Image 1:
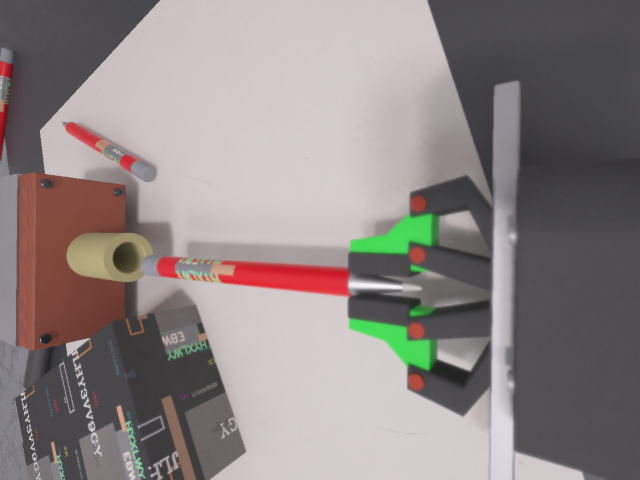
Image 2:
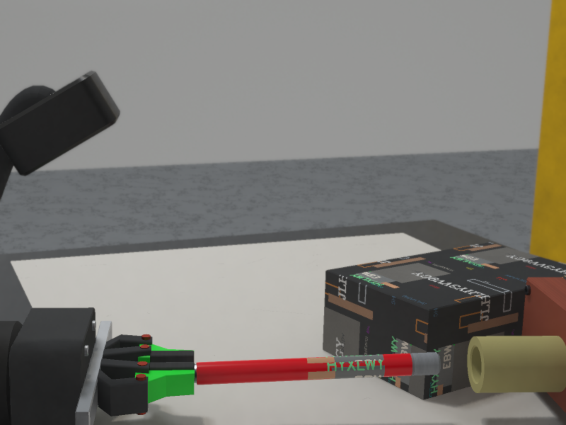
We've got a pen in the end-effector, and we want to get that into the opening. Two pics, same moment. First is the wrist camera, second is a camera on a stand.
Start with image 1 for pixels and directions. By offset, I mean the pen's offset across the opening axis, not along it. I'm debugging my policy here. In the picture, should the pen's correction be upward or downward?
Upward
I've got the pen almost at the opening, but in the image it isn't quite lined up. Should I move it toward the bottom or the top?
top
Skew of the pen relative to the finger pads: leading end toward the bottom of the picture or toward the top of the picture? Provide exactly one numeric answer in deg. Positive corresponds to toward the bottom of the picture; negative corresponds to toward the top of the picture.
0.0
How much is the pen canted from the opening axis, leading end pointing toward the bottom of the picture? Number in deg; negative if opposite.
+0.2
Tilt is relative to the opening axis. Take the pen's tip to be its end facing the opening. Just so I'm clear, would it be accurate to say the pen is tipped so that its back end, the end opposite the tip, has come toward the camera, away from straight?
No
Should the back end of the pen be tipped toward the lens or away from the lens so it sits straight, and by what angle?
Toward the lens, 2.0°
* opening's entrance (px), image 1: (129, 257)
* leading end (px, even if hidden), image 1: (149, 265)
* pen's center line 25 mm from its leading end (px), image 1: (180, 267)
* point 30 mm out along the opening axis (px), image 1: (163, 260)
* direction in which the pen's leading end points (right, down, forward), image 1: [-0.87, -0.01, 0.49]
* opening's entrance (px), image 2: (475, 364)
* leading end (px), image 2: (438, 363)
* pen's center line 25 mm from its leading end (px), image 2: (387, 365)
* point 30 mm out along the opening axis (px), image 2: (414, 365)
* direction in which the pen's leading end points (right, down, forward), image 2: [1.00, -0.03, 0.09]
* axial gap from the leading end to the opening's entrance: 17 mm
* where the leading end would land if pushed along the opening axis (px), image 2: (473, 362)
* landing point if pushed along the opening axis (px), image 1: (130, 263)
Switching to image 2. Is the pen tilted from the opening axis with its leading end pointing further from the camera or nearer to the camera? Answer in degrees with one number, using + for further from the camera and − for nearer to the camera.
-0.8
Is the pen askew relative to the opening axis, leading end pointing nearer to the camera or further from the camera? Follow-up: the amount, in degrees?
0.8° nearer
